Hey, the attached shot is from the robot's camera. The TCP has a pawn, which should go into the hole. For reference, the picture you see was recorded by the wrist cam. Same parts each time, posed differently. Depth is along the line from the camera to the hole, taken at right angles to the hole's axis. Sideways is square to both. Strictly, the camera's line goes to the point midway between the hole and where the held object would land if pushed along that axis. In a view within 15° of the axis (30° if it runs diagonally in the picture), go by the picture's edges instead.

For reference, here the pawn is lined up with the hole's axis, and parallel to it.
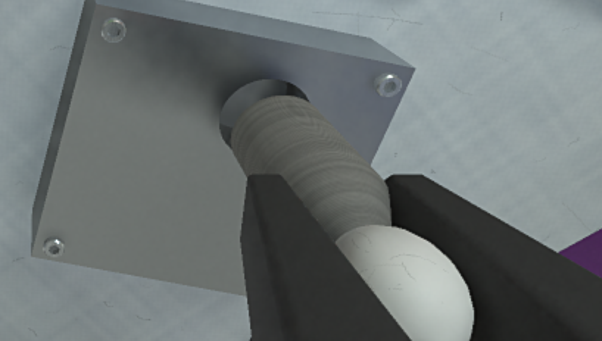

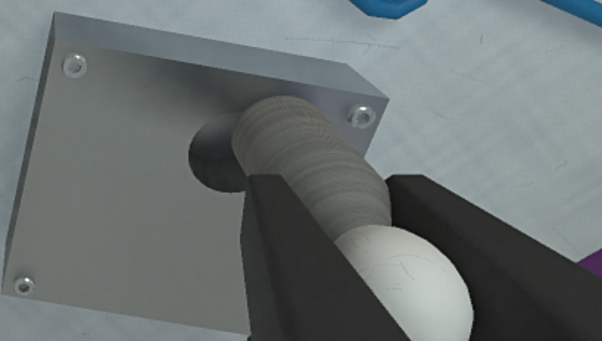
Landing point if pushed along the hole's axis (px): (277, 134)

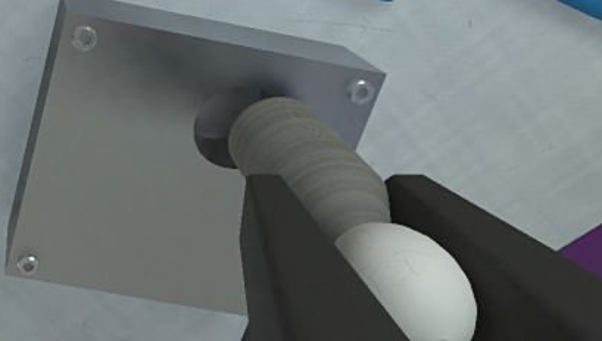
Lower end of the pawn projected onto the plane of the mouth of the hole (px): (264, 126)

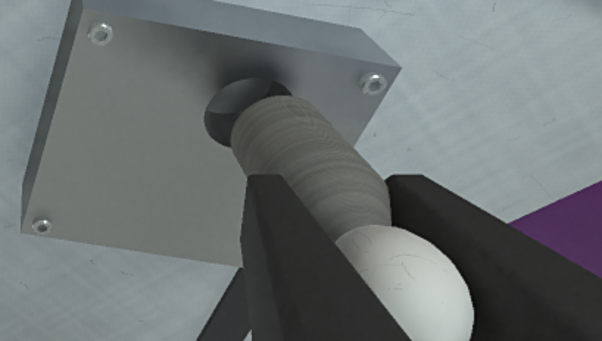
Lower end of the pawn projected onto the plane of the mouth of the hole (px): (262, 111)

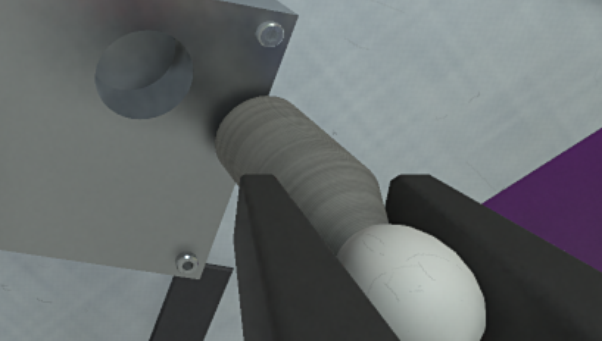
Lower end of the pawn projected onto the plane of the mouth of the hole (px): (255, 132)

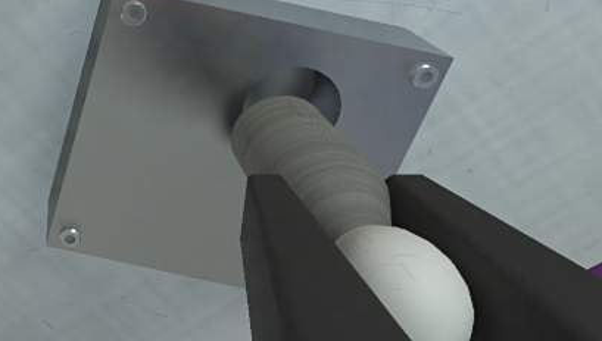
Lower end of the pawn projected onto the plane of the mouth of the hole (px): (271, 127)
